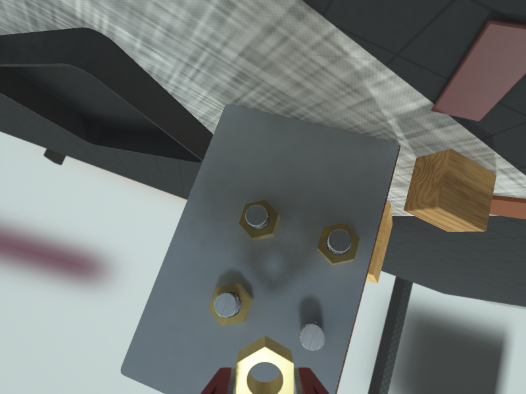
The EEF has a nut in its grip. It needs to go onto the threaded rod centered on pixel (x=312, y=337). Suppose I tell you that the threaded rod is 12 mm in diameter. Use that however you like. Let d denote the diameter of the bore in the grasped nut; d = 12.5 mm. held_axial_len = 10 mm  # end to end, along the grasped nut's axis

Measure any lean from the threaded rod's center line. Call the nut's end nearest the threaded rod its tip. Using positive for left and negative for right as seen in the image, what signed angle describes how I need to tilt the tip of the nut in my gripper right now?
-7°
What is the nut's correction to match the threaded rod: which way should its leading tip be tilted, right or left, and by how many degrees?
Right, 7 degrees
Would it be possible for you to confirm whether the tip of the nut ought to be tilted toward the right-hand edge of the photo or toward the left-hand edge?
It ought to be tilted toward the right-hand edge.
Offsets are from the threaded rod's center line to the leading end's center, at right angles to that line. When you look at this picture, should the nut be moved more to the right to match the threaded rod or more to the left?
right
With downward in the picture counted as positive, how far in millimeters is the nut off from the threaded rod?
+6 mm
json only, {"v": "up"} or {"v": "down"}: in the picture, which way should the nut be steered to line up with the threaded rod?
{"v": "up"}
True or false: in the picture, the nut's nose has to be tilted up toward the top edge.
False
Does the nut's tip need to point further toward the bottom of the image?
Yes
